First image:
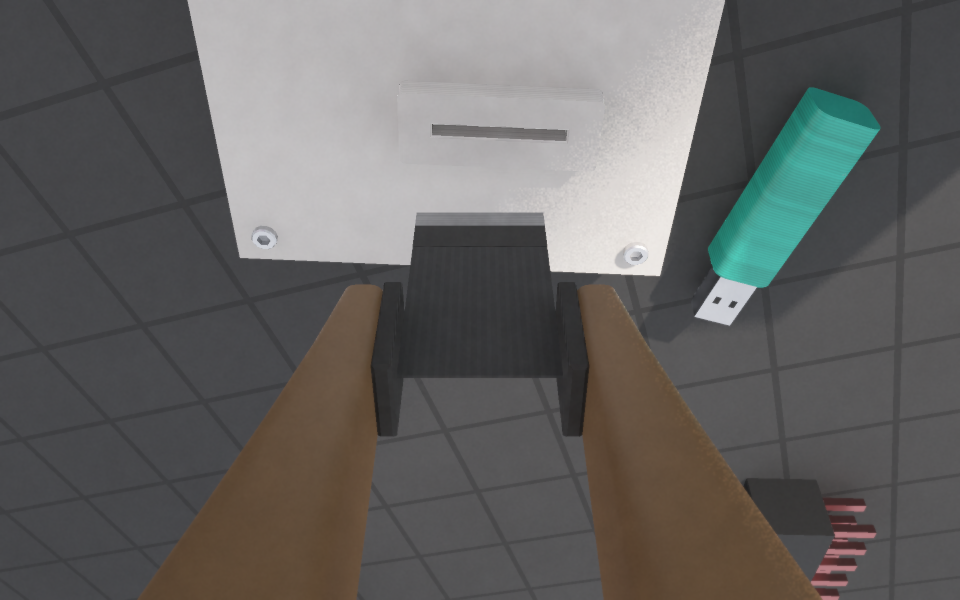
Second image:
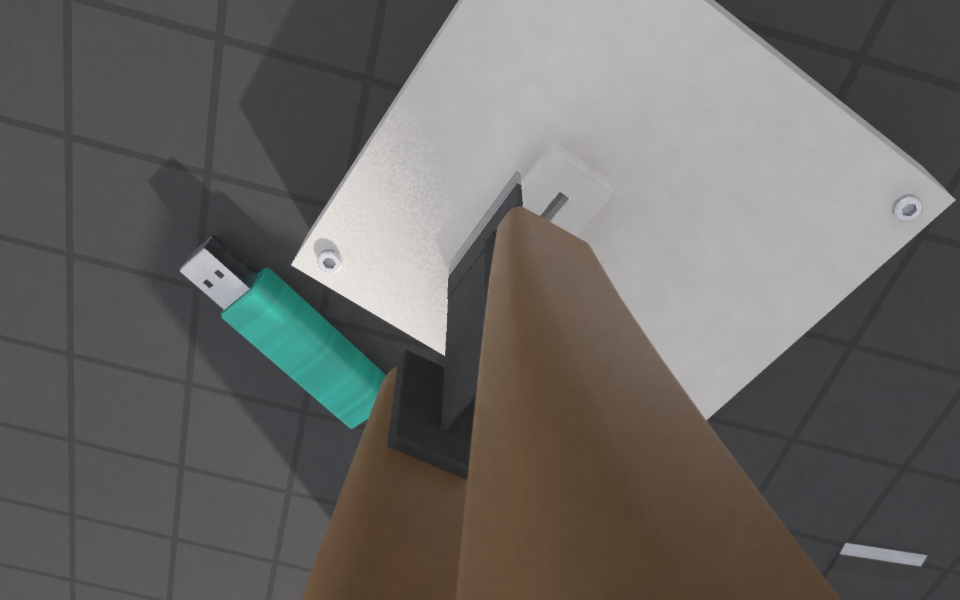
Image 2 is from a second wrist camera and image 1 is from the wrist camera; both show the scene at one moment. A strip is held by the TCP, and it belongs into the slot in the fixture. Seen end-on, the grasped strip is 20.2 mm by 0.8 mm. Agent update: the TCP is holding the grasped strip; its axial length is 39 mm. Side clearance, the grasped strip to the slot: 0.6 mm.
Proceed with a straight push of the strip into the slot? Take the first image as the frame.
Not yet. Swing the strip's rear end 5.7° farther from the camera, pivoting on its tip. Turn it 2.1° clockwise, as seen from its rear end. Shift the strip 2.7 mm right and 10.1 mm closer to the camera. Then guide it straight in.
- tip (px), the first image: [480, 214]
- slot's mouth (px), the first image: [499, 133]
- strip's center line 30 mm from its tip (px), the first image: [480, 330]
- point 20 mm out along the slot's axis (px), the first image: [498, 207]
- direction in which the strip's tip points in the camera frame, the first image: [0.00, -0.59, 0.81]
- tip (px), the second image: [483, 219]
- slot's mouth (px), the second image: [526, 241]
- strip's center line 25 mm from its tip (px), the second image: [483, 313]
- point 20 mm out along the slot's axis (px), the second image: [523, 302]
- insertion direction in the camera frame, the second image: [0.07, -0.53, 0.85]
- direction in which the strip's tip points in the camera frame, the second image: [0.00, -0.59, 0.81]
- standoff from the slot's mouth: 7.8 mm
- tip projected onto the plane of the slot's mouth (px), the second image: [486, 199]
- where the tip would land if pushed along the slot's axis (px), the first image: [481, 186]
